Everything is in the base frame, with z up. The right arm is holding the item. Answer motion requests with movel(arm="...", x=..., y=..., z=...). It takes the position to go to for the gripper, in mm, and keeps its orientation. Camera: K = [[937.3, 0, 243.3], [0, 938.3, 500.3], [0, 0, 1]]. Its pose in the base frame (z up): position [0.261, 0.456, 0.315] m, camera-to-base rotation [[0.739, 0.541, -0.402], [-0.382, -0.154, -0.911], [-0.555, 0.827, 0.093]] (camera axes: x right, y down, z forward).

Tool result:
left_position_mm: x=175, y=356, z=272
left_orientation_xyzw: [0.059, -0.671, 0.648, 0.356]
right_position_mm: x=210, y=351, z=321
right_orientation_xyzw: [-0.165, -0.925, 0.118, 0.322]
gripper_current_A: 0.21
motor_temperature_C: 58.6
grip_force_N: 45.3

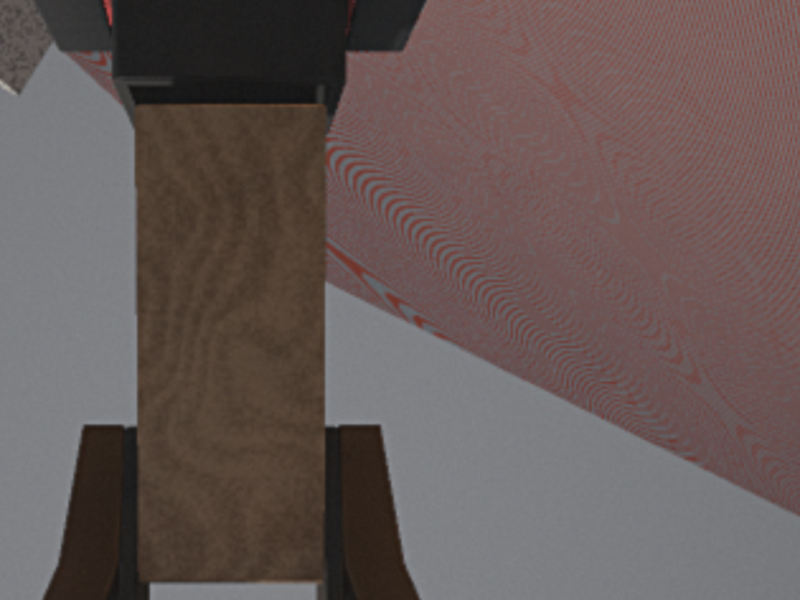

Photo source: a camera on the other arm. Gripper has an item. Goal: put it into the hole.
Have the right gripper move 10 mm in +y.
movel(arm="right", x=210, y=361, z=321)

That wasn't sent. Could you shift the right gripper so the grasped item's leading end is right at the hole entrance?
movel(arm="right", x=204, y=346, z=317)
